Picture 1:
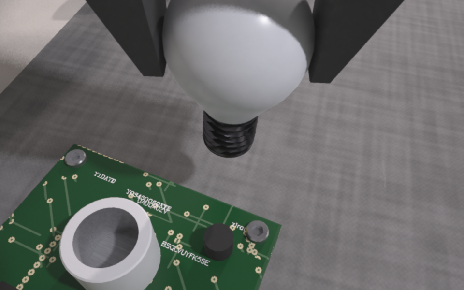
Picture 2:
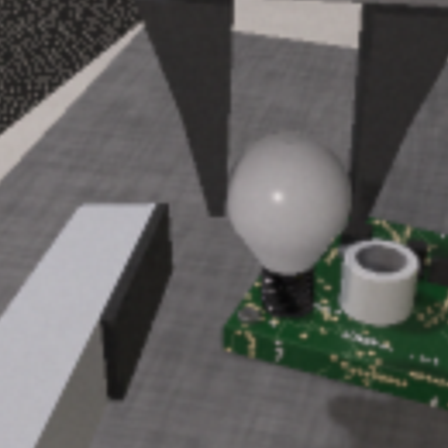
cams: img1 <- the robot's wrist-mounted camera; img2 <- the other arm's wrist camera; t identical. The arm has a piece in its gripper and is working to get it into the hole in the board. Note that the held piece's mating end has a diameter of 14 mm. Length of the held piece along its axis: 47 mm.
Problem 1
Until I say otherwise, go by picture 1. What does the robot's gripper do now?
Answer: Swing the piece's top 3 deg left, pivoting on its lower end. Shift the piece 34 mm left and 18 mm closer to the camera. Then guide it straight in.
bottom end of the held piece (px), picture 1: (228, 138)
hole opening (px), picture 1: (106, 236)
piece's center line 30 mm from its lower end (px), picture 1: (237, 47)
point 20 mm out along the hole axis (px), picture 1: (78, 192)
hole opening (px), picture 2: (381, 259)
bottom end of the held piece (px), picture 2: (287, 304)
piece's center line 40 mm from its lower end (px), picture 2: (289, 164)
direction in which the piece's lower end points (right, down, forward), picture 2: [-0.03, 0.86, 0.50]
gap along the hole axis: 3 mm
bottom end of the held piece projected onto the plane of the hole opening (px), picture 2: (287, 314)
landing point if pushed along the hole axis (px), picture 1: (228, 145)

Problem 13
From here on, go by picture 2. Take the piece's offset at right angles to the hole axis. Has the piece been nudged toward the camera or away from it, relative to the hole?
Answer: Toward it
